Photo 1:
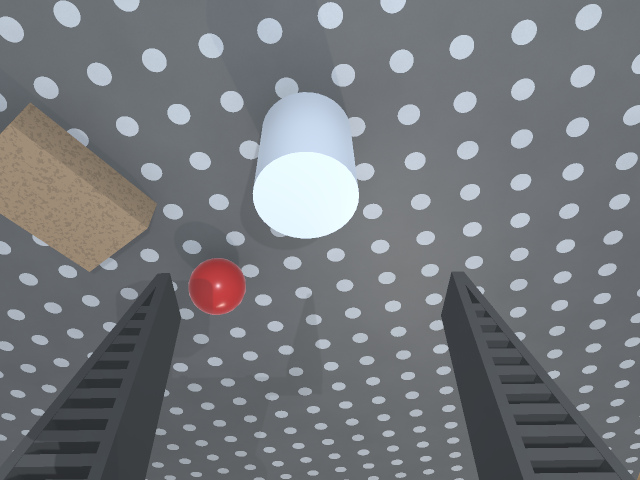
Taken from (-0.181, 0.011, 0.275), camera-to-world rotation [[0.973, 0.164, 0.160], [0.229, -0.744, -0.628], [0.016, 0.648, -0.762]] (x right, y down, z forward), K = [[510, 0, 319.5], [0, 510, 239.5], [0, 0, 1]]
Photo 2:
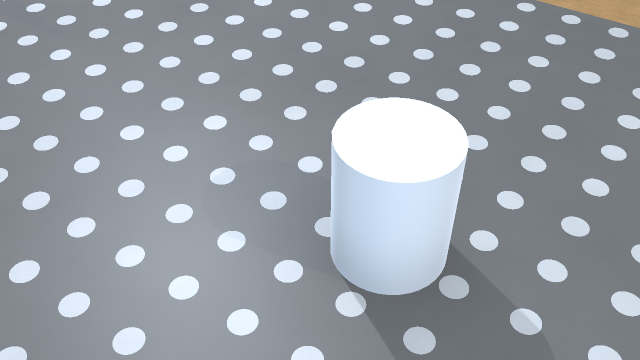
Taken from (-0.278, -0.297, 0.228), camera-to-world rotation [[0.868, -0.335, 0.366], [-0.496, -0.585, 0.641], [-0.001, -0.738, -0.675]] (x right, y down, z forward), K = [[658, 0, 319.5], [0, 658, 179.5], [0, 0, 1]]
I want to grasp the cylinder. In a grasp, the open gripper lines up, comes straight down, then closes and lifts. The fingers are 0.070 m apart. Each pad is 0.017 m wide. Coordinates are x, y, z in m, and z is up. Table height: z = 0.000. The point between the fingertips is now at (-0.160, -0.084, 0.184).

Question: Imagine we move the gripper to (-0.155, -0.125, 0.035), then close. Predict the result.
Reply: It's held firmly, and lifts cleanly.
